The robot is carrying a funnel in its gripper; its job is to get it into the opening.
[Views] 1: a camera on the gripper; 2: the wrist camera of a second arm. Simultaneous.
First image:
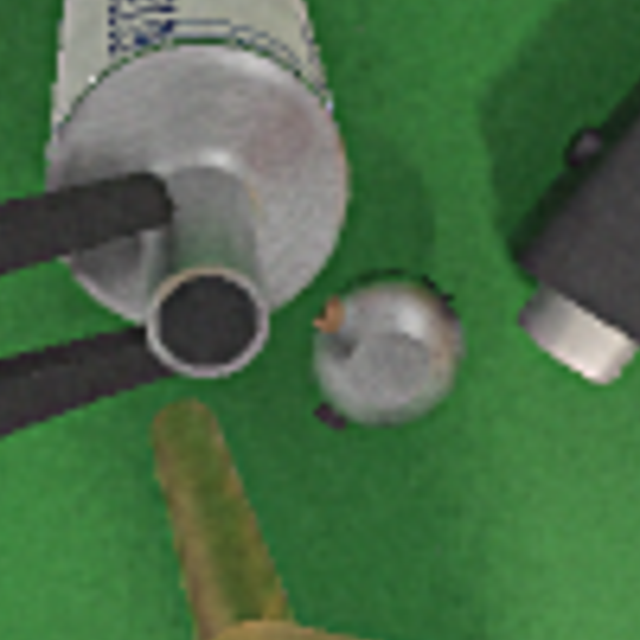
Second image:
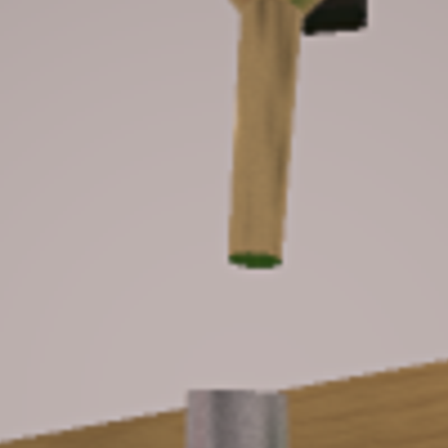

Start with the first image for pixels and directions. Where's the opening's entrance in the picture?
x=207, y=322
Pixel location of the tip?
x=183, y=430
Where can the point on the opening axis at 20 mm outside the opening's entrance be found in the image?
x=214, y=399
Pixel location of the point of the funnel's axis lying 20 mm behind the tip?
x=210, y=519
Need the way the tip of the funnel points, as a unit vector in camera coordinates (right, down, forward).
[-0.13, -0.63, 0.77]
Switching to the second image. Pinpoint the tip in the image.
x=254, y=260
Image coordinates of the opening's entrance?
x=238, y=393
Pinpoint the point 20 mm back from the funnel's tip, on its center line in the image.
x=262, y=147
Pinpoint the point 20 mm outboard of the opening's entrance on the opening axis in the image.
x=242, y=272
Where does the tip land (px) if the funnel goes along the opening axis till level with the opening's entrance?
x=250, y=391
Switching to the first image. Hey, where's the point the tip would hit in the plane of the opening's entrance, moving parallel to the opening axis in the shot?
x=179, y=347
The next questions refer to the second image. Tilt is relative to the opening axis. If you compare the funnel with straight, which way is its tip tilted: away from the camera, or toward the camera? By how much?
Toward the camera, 7 degrees
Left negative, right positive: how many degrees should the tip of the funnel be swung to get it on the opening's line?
2°
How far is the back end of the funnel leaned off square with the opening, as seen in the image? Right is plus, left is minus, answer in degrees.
2°
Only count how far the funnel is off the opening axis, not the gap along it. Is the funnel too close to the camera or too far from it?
Too close
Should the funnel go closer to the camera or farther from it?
Farther
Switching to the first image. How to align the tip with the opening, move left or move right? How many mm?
4.1 mm right
